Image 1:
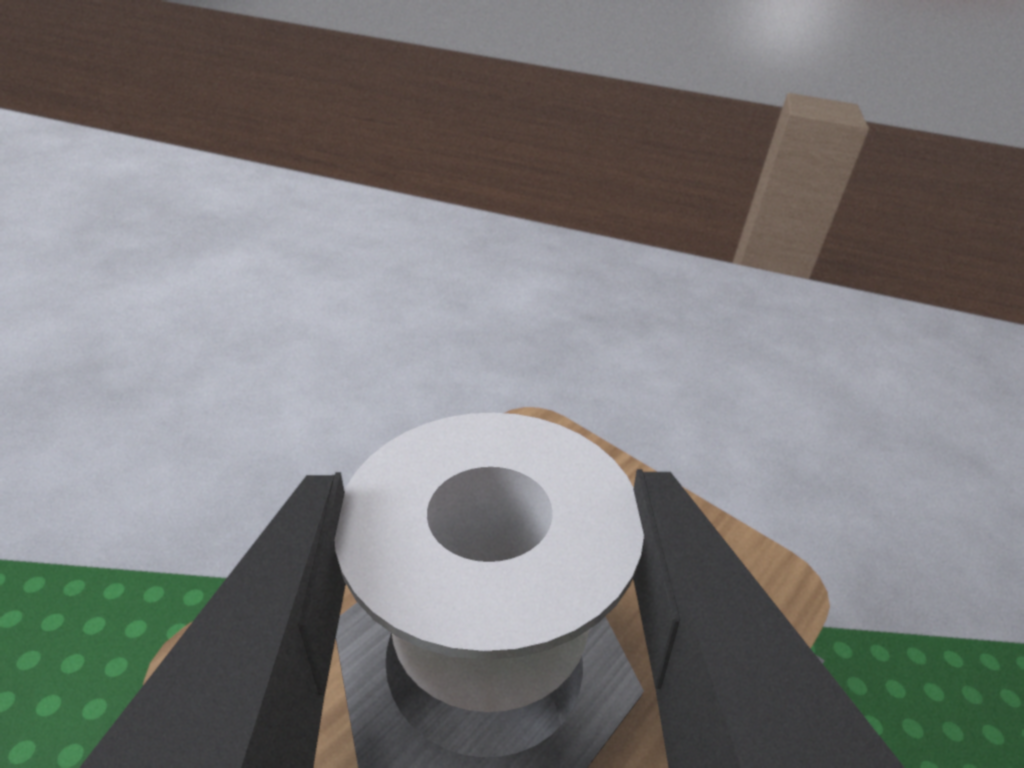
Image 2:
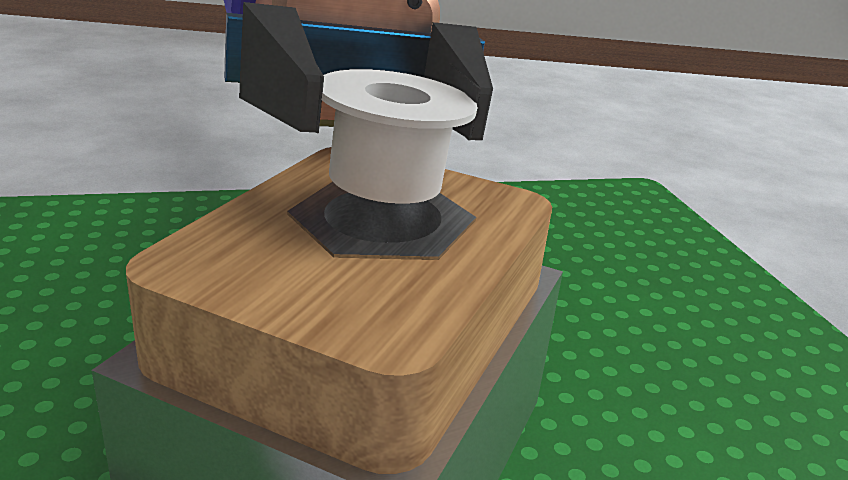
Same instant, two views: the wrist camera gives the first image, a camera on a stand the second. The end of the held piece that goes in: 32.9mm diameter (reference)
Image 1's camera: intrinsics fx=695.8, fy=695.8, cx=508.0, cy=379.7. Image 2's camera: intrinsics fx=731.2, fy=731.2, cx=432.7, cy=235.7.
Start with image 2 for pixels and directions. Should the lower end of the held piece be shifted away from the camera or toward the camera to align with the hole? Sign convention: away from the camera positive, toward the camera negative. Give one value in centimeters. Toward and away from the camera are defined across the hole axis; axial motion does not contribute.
0.02
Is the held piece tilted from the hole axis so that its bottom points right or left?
Left
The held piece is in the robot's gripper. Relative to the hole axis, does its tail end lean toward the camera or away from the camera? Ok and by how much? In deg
1° away
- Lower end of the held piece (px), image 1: (490, 615)
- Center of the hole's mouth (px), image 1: (485, 655)
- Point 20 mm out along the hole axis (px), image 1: (494, 585)
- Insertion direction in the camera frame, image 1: [-0.09, 0.79, 0.60]
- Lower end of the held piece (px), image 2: (385, 178)
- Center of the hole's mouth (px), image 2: (383, 214)
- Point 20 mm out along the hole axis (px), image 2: (387, 151)
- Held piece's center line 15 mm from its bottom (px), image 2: (392, 130)
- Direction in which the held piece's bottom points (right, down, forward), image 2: [-0.16, 0.88, 0.45]
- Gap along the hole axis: 1.16 cm
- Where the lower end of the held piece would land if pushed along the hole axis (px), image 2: (383, 214)
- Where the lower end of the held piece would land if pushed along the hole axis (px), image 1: (485, 654)
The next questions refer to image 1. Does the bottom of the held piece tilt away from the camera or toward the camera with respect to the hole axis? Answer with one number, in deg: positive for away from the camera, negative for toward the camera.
1
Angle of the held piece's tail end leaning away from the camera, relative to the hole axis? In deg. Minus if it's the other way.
-1
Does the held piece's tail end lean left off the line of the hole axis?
Yes
